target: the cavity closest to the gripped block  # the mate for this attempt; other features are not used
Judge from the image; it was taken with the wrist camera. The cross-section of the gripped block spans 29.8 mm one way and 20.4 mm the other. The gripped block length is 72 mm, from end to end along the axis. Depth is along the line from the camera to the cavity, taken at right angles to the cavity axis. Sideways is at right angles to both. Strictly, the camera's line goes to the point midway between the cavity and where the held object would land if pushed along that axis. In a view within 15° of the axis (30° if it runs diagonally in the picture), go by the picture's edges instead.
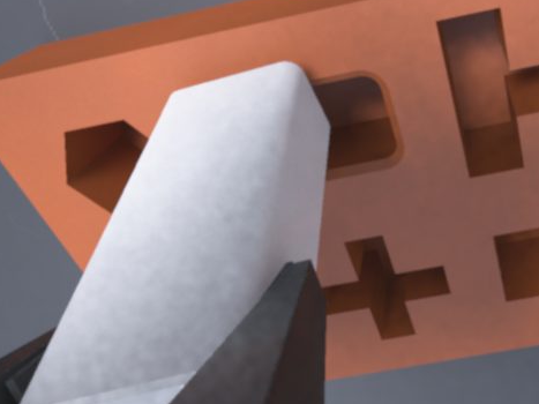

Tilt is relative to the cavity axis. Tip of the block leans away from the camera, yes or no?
No
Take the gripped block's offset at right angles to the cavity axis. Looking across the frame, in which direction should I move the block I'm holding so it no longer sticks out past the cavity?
To the right.
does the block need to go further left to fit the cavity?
no
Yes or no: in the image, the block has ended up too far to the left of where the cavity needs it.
Yes
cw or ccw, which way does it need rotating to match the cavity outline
cw
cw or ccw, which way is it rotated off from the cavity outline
ccw
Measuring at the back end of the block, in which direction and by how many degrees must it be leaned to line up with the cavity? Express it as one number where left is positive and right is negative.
+9°
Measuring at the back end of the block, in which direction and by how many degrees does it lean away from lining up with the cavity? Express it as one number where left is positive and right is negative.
-9°
